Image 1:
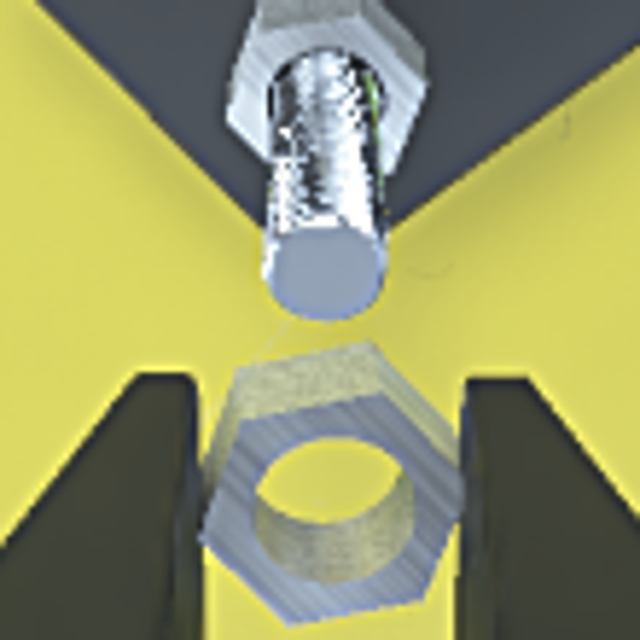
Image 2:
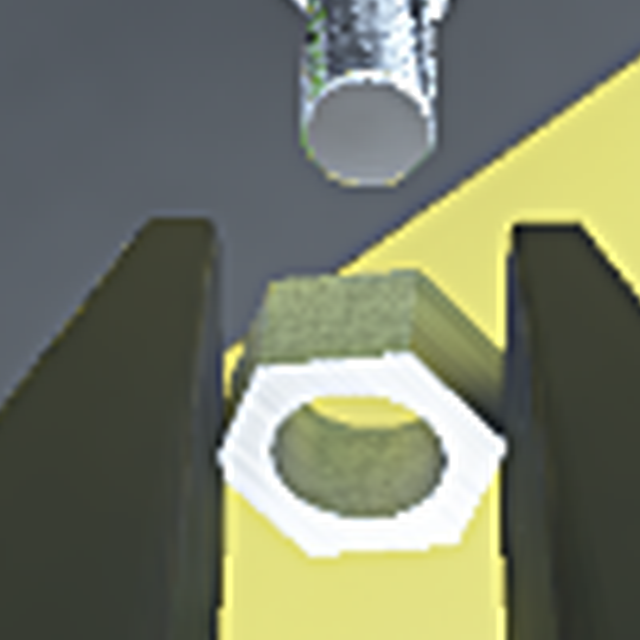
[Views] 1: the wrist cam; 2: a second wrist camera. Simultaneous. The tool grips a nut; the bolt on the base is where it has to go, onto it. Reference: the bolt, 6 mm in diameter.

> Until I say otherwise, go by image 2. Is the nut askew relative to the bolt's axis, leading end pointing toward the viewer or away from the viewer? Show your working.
Leading end at [368, 364]
10 mm back along its center line: [347, 554]
If it were straight, that would be at [369, 530]
The difference has a component of 26.4 px away from the viewer
At about 22.23 px/mm, that's 26.4 / 22.23 = 1.2 mm
Its tail end leans asin(1.2 / 10) = 7° that way, so its leading end points toward the viewer
=> Toward
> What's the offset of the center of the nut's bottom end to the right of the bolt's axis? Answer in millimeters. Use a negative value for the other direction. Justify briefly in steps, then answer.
Leading end at [368, 364], bolt at [368, 132]
Gap along the axis ≈ 16.4 mm
Pushed straight on, it lands at [368, 146]
Its miss has a component of 0.1 px to the left
Scale that way ≈ 22.86 px/mm
Offset = 0.1 / 22.86 = 0.0 mm
=> 0.0
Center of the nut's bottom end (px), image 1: [324, 453]
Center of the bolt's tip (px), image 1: [325, 272]
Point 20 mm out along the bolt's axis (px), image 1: [324, 518]
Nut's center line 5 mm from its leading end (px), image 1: [334, 510]
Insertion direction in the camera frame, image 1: [0.04, -0.50, 0.86]
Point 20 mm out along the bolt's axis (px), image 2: [369, 405]
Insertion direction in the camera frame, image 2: [0.04, -0.50, 0.86]
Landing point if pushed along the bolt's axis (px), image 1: [325, 259]
